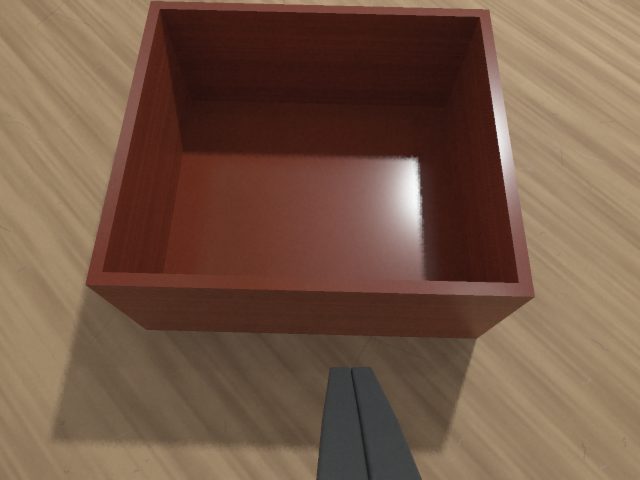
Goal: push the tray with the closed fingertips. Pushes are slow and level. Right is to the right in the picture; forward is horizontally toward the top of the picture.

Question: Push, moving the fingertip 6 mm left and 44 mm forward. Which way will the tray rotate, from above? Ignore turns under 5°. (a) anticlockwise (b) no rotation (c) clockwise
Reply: b

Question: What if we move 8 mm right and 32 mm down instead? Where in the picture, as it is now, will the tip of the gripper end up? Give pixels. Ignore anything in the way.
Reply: (366, 398)
